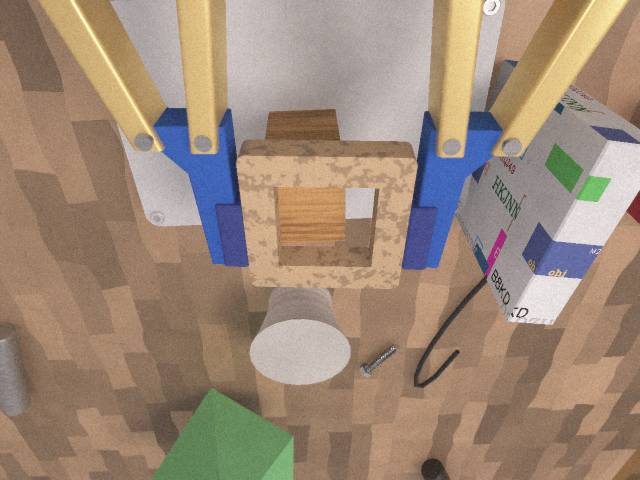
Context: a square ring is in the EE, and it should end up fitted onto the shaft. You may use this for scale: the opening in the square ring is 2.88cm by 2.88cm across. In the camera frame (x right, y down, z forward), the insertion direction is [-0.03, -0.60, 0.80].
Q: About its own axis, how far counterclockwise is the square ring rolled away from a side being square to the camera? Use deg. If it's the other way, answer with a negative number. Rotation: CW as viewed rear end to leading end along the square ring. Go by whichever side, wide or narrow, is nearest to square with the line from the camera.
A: 0
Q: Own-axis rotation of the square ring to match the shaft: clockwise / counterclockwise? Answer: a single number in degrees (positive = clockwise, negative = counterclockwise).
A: -2
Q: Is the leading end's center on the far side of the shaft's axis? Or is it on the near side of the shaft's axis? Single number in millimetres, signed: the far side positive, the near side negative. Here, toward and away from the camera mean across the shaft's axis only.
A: -1
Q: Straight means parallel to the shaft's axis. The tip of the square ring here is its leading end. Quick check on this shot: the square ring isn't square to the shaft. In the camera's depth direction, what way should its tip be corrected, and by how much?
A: Away from the camera, 2°
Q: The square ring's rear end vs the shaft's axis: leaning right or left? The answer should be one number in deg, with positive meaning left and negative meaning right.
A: 3
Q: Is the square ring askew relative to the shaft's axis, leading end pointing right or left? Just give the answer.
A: Right
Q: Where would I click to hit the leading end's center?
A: (325, 210)
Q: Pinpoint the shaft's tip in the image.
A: (304, 209)
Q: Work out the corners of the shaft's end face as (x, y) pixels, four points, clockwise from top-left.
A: (259, 175), (345, 171), (345, 240), (267, 243)
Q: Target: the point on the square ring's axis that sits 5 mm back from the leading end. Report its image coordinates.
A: (325, 220)
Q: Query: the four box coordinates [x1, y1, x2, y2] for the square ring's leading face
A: [241, 138, 413, 268]
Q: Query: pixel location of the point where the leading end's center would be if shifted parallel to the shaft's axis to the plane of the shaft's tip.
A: (325, 206)
